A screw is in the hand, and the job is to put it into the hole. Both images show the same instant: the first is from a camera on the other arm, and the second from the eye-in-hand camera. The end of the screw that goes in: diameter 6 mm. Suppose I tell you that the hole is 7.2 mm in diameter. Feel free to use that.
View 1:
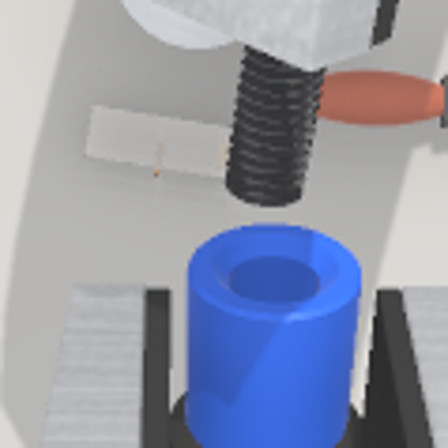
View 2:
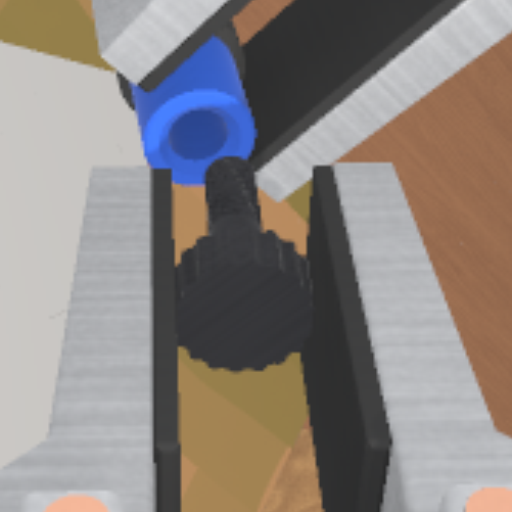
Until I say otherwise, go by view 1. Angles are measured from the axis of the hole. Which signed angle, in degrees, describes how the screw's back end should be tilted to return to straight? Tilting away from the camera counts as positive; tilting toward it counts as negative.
-4°

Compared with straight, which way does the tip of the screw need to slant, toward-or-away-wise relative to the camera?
Away from the camera

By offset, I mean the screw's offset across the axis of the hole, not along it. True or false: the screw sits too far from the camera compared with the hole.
False

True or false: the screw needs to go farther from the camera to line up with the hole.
True

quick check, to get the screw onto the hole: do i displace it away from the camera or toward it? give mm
away from the camera, 2 mm

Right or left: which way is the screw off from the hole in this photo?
It's off to the left.

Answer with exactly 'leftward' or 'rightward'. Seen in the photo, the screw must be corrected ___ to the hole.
rightward

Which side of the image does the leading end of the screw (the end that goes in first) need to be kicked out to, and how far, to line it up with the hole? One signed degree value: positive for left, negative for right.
-6°

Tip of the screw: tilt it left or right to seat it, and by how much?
Right by 6°
